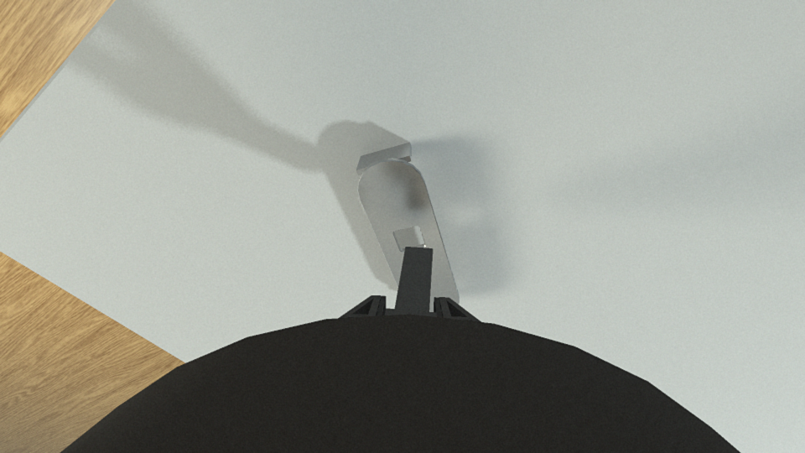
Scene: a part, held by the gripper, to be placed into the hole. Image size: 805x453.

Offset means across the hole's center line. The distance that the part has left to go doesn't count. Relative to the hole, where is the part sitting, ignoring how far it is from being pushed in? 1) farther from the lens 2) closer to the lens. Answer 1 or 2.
2

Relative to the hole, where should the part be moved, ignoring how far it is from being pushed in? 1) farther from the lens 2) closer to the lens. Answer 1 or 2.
1

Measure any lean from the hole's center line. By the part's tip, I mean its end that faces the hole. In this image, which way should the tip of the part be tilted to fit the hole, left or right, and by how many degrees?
Left, 4 degrees

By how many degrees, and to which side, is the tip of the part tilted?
4° to the right

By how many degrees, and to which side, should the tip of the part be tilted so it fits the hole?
4° to the left

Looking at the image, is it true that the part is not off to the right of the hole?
No

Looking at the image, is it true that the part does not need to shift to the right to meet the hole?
Yes

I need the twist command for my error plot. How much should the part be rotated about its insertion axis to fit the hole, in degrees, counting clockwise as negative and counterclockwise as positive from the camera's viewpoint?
17°

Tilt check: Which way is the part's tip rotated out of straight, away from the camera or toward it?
The tip is rotated 2° away from the camera.

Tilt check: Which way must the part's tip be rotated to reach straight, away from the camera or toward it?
The tip must be rotated 2° toward the camera.

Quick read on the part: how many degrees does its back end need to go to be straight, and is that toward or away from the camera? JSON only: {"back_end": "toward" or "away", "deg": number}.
{"back_end": "away", "deg": 2}
